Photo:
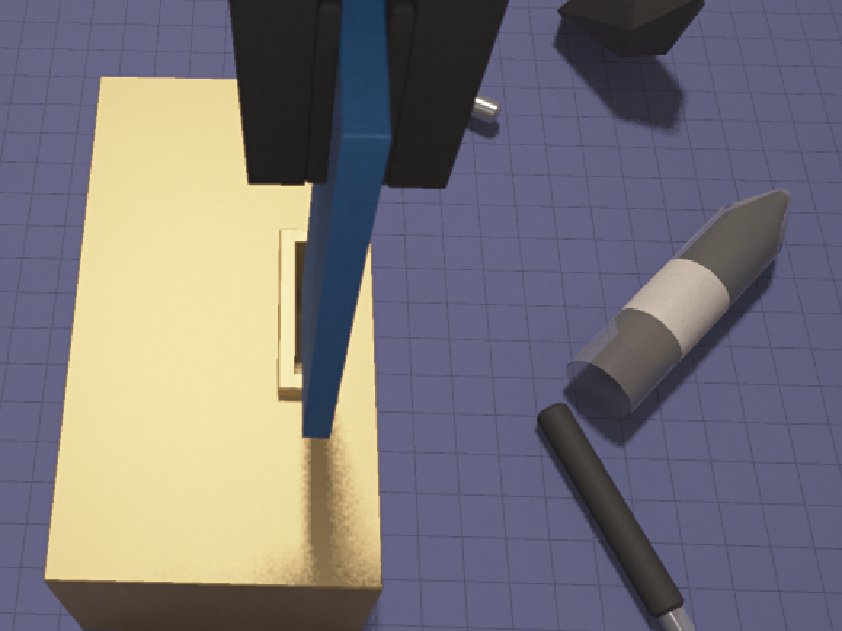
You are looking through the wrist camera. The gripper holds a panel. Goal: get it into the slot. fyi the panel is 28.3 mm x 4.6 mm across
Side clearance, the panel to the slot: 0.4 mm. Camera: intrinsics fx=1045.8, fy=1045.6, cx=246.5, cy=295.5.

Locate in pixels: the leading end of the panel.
(315, 358)

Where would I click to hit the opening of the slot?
(308, 305)

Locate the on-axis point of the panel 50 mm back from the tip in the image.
(337, 199)

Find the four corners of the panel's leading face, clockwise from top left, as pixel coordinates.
(302, 284), (328, 285), (330, 438), (301, 438)

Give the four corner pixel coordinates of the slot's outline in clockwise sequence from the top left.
(294, 241), (321, 241), (322, 374), (294, 373)

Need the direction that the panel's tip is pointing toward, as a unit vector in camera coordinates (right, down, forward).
[0.00, 0.46, 0.89]

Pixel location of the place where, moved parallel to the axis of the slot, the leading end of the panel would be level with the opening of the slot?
(309, 404)

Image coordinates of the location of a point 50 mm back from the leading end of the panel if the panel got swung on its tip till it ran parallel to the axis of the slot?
(337, 199)

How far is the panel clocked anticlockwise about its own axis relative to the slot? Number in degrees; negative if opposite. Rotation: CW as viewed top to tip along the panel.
0

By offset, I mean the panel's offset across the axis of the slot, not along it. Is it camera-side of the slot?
Yes.

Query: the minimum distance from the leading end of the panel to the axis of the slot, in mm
20.7 mm
